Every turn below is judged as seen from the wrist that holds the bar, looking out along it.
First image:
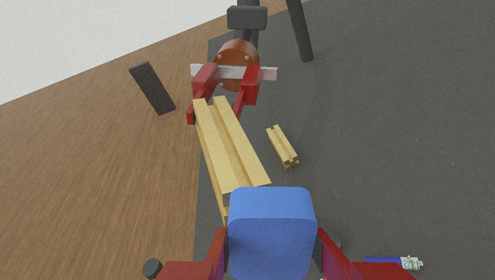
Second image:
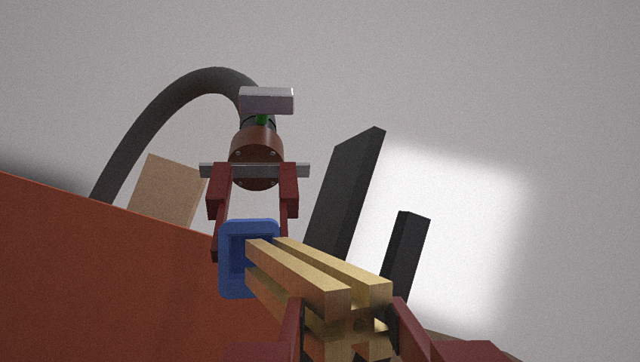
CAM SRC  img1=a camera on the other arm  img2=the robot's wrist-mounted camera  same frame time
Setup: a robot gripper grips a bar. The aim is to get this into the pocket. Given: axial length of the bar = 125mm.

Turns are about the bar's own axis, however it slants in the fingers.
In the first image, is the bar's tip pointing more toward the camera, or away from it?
Toward
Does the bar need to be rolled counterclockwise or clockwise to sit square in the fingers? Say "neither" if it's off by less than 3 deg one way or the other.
neither
